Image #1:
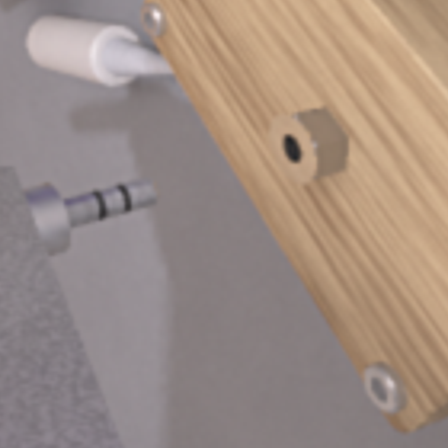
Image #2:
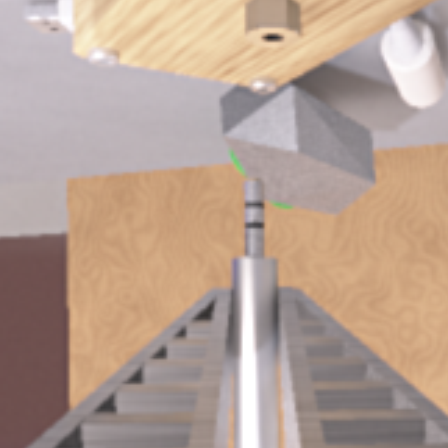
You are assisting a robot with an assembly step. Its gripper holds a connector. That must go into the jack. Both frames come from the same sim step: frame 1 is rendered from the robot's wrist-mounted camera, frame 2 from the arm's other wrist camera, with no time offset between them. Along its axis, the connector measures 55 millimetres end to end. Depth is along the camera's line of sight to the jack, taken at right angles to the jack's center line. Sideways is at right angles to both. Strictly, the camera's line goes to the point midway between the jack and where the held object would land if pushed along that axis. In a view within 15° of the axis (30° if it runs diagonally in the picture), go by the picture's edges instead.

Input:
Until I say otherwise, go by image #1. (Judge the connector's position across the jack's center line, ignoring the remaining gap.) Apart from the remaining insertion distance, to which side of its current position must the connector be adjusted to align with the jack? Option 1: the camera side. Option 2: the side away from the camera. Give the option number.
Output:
2

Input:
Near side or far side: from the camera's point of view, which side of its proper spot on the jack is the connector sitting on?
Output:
Near side
